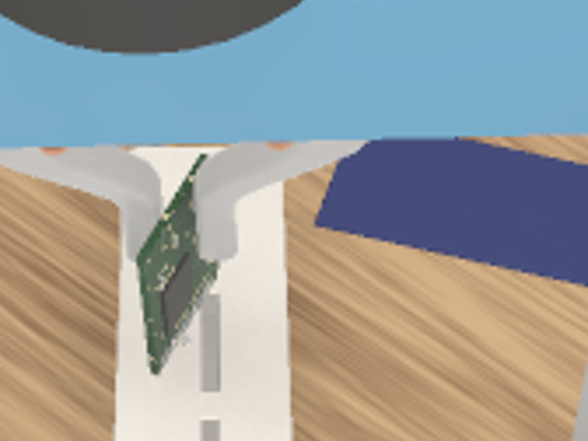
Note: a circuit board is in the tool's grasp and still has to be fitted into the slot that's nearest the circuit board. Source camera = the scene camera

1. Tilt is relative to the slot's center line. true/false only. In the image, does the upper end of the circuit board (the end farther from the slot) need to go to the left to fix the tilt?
false

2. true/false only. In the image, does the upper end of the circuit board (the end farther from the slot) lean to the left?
true

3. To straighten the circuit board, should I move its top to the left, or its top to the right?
Top to the right

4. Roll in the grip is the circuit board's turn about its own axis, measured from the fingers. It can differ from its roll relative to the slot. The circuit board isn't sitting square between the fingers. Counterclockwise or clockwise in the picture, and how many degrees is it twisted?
Clockwise, 28°

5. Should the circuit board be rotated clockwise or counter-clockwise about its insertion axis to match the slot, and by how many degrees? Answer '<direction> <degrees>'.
counter-clockwise 28

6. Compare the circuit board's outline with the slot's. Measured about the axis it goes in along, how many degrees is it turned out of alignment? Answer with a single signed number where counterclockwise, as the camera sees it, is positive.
-28 degrees

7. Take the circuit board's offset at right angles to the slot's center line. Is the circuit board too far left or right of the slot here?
left

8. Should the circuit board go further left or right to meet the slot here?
right

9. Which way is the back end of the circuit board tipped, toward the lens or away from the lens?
Toward the lens

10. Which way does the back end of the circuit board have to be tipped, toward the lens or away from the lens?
Away from the lens

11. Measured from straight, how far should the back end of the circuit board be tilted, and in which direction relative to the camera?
15°, away from the camera
